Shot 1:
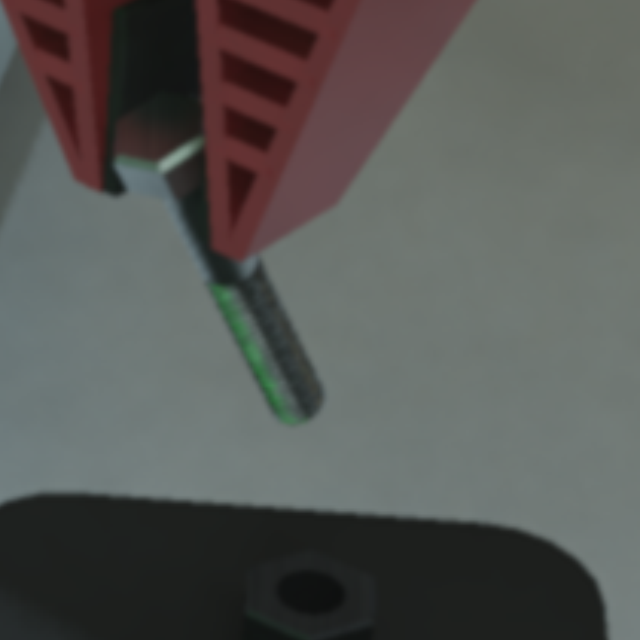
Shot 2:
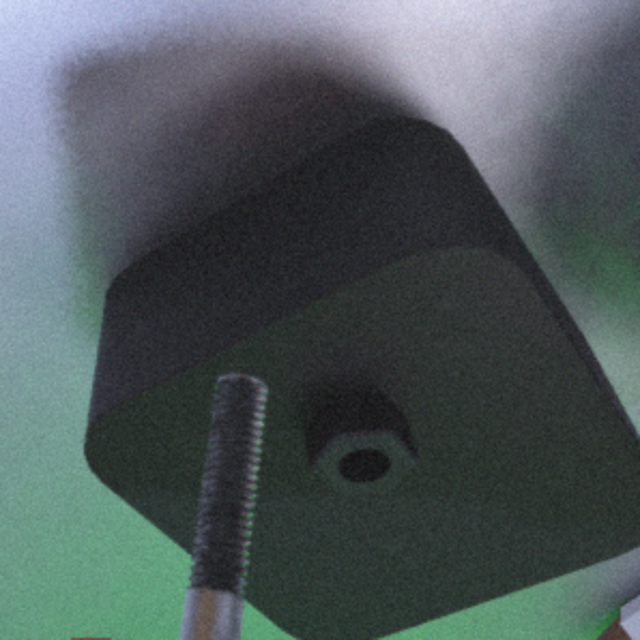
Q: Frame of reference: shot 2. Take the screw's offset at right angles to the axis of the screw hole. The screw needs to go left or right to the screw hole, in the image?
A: Right

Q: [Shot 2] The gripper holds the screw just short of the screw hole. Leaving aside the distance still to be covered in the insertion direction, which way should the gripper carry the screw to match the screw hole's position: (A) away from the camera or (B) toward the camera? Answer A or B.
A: A

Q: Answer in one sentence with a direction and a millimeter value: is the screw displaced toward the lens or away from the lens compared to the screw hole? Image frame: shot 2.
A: It is displaced 21.4 mm toward the lens.

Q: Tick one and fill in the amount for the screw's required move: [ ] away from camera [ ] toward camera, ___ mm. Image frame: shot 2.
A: Away from camera, 21.4 mm

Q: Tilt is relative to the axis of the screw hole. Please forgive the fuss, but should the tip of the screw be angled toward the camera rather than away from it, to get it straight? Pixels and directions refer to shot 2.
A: No

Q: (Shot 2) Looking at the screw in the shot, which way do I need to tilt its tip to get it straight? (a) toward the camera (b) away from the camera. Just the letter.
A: b

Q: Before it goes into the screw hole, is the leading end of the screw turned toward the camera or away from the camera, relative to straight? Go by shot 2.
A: toward

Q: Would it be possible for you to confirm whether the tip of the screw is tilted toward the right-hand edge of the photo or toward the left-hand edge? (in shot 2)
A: It is tilted toward the right-hand edge.

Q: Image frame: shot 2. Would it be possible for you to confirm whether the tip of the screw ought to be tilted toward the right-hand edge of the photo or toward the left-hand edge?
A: It ought to be tilted toward the left-hand edge.
